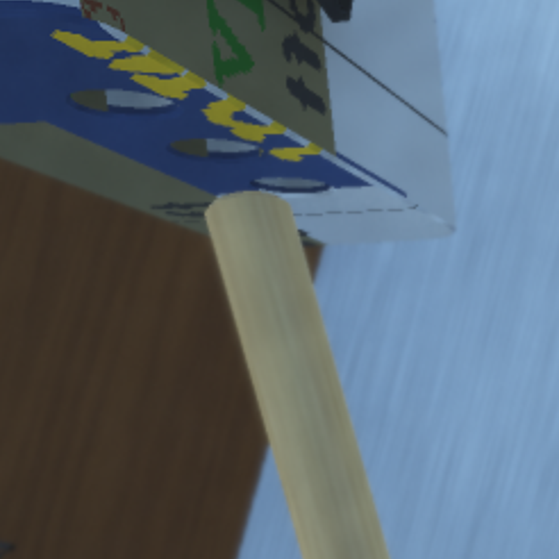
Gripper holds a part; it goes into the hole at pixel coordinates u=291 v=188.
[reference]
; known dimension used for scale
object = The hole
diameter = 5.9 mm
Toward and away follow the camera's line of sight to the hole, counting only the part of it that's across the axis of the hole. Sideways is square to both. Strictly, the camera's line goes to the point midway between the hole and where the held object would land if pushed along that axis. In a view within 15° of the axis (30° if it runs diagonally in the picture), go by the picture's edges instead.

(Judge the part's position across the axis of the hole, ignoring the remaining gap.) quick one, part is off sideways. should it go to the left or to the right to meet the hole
to the right
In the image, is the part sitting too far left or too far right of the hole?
Left
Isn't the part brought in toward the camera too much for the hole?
Yes
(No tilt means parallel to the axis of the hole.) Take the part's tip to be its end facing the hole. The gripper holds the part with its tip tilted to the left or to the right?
The tip is tilted to the left.
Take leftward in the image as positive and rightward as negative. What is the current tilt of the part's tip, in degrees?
8.5°
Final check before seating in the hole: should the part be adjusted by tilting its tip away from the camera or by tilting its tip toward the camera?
It should be adjusted by tilting its tip 9.2° toward the camera.
